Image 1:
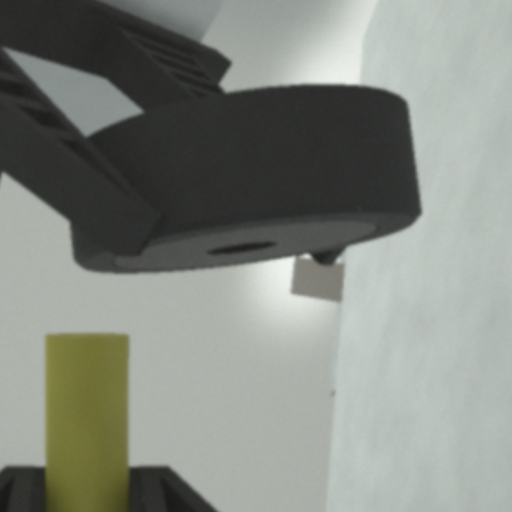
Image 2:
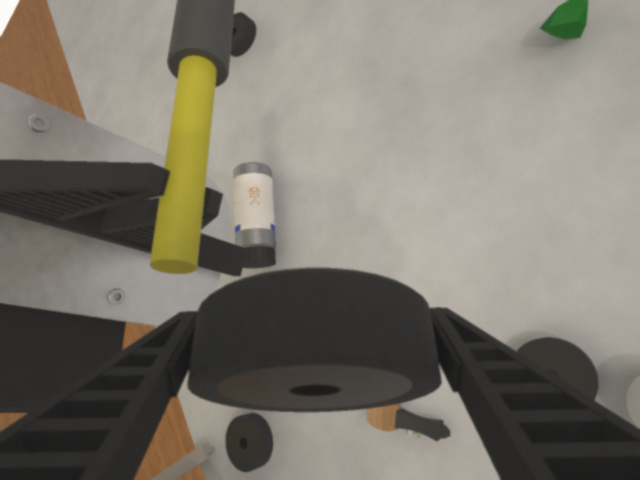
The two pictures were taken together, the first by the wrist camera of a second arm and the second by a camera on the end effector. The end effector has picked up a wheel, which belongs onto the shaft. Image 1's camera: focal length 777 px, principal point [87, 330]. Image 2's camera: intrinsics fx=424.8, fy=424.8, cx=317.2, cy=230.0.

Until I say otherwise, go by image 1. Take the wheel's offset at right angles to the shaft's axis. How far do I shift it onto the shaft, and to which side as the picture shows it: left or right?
16.4 mm to the left

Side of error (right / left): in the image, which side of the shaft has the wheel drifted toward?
Right

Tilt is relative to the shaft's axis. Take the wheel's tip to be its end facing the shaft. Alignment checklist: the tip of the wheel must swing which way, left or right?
left

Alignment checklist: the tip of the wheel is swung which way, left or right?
right

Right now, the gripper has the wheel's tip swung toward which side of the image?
Right

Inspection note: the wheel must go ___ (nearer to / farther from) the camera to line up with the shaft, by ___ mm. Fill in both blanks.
Nearer to, 19.6 mm

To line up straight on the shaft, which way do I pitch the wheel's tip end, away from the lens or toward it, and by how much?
Away from the lens, 5°

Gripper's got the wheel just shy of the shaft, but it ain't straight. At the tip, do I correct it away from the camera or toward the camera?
Away
